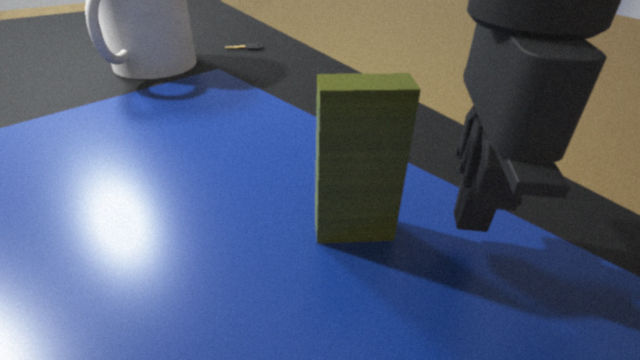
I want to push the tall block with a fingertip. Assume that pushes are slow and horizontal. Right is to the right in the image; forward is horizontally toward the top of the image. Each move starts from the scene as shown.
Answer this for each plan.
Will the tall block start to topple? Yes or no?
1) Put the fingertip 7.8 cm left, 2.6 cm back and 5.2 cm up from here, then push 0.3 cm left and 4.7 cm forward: Yes
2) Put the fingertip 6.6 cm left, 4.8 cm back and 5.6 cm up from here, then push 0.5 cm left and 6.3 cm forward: Yes
